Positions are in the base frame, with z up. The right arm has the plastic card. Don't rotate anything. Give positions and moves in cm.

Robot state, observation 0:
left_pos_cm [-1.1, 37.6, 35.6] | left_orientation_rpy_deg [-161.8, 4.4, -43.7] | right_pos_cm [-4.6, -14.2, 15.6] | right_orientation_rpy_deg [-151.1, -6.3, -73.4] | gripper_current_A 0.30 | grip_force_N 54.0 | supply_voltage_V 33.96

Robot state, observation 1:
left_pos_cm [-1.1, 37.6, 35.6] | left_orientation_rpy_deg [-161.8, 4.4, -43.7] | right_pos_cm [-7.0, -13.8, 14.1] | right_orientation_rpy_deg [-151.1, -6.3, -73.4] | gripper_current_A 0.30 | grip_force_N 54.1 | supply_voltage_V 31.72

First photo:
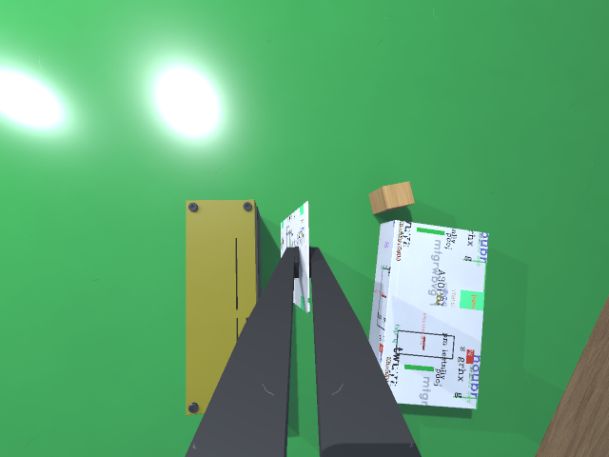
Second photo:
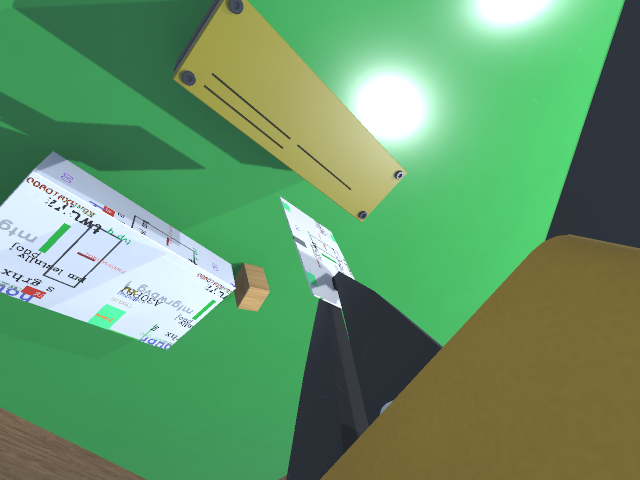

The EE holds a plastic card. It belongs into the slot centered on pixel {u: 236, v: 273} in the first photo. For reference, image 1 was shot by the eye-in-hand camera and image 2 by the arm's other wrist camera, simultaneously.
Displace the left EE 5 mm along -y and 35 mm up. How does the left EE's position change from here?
[0.0, -0.5, 3.5]
